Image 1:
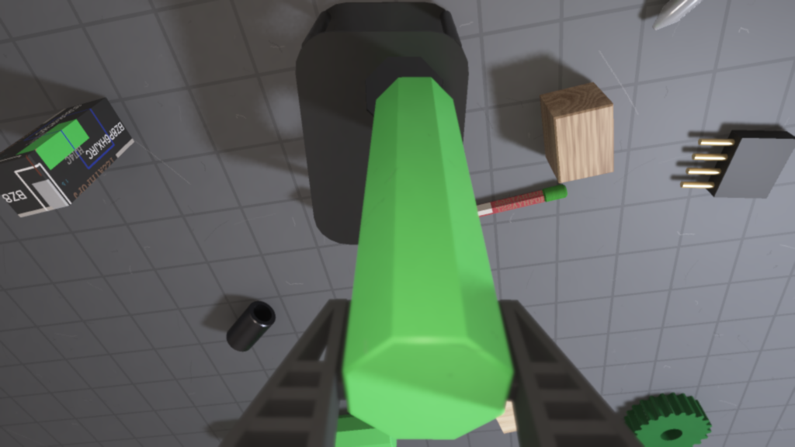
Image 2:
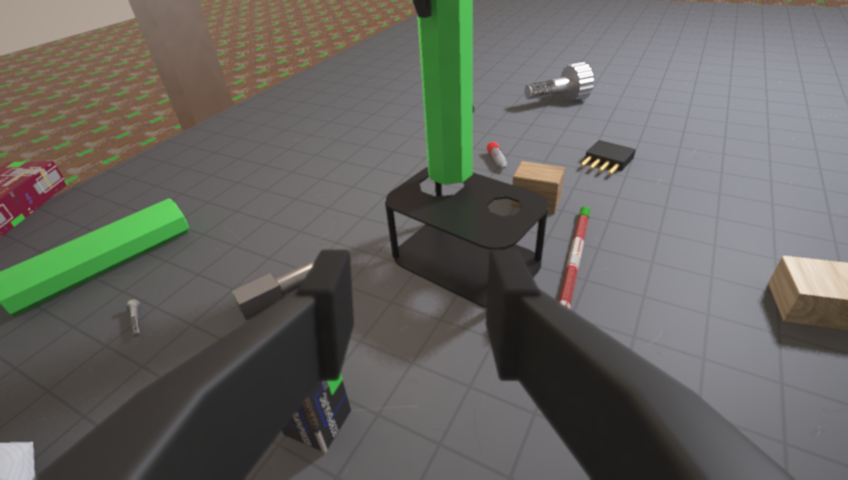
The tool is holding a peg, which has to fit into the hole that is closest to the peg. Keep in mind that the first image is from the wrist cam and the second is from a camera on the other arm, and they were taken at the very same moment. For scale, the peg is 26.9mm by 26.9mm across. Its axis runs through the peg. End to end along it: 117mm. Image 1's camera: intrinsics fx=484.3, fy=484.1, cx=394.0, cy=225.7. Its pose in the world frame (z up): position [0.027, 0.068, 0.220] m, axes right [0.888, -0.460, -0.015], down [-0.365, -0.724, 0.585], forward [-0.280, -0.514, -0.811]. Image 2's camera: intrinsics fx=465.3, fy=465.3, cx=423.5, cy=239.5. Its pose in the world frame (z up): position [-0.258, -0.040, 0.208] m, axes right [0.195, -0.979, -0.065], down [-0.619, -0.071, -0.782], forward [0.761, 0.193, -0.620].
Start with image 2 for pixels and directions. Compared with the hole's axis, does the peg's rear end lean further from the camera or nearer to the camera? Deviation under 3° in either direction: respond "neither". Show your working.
If it were straight, the peg would be seen about 60° from end-on
It's seen about 60° from end-on
Its rear end leans 60 - 60 = 0°
Final answer: neither
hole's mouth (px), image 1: (404, 95)
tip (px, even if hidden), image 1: (414, 113)
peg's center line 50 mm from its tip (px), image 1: (417, 185)
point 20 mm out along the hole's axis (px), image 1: (404, 117)
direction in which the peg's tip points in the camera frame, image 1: [0.02, -0.59, 0.81]
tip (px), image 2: (449, 173)
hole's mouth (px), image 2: (441, 183)
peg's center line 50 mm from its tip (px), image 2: (447, 97)
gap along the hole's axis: 7.3 mm
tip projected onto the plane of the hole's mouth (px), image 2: (450, 183)
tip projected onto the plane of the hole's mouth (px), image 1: (413, 106)
